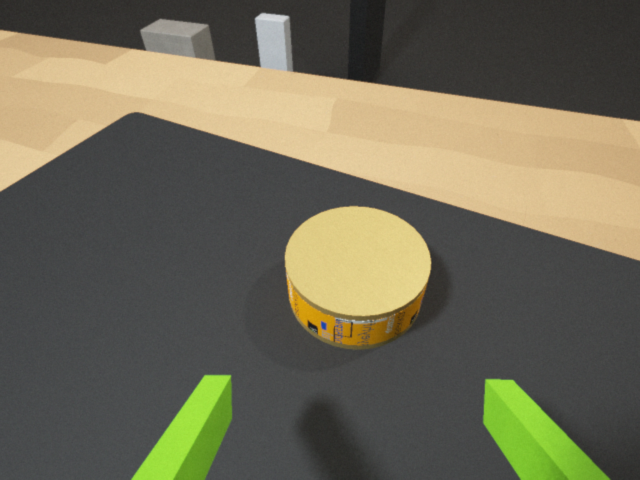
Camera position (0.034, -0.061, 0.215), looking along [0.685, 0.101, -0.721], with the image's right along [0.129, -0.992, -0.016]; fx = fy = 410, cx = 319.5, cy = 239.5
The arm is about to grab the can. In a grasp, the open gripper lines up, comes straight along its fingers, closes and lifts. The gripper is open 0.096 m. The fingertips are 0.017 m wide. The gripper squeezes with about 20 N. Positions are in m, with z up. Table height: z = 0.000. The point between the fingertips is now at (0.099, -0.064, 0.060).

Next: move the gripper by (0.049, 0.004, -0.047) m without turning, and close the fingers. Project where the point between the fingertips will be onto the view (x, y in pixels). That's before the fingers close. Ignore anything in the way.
(351, 345)

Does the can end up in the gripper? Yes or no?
No

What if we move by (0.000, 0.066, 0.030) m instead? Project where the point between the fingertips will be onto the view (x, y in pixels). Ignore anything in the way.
(170, 339)

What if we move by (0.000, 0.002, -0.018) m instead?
(351, 416)

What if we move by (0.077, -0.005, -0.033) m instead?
(371, 291)

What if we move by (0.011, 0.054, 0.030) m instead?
(213, 317)

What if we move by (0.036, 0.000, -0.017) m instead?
(360, 338)

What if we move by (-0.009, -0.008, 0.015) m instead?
(382, 409)
